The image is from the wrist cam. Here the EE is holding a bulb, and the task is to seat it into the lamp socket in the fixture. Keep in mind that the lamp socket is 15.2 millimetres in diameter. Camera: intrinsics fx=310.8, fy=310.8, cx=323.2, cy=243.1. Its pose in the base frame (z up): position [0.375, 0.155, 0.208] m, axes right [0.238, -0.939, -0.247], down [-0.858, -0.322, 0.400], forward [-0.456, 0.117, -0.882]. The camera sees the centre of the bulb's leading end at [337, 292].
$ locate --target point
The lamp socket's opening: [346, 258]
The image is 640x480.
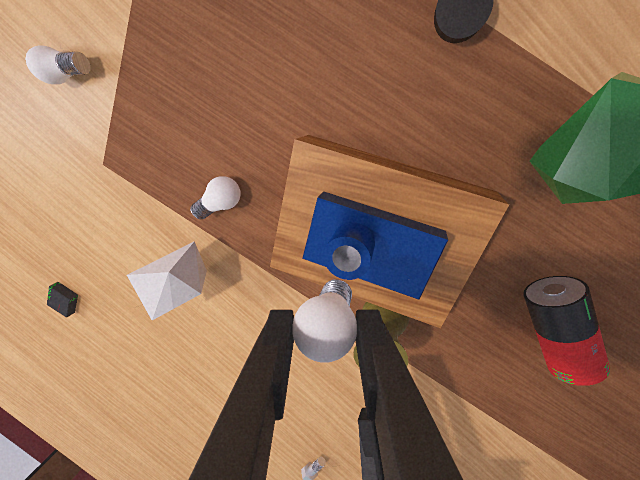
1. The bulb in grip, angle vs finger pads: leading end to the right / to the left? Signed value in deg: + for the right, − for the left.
12
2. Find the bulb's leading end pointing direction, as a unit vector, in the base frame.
[-0.11, 0.02, -0.99]
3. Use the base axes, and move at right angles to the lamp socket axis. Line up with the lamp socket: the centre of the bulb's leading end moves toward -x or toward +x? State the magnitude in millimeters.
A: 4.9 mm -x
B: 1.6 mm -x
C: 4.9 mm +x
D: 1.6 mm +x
C
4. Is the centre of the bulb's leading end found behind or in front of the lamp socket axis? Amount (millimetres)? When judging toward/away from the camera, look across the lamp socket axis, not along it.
behind, 4.9 mm
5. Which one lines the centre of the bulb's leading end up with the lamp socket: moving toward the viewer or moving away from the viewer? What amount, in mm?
toward, 4.9 mm
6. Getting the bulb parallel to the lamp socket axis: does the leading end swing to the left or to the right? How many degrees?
right, 1 degree
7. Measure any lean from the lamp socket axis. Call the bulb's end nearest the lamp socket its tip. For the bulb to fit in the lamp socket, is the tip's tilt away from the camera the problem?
Yes
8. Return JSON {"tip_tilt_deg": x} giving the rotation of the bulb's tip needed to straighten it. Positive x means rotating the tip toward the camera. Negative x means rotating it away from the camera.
{"tip_tilt_deg": 7}
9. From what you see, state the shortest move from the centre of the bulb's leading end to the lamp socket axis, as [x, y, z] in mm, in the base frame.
[4.9, 1.6, 0.0]
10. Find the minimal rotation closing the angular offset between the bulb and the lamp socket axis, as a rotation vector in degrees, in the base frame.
[-1, -7, 0]
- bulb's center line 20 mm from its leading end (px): [329, 315]
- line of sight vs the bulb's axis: 28 degrees
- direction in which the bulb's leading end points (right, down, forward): [0.20, -0.31, 0.93]
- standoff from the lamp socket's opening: 24.1 mm
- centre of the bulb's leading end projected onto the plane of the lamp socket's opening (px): [346, 267]
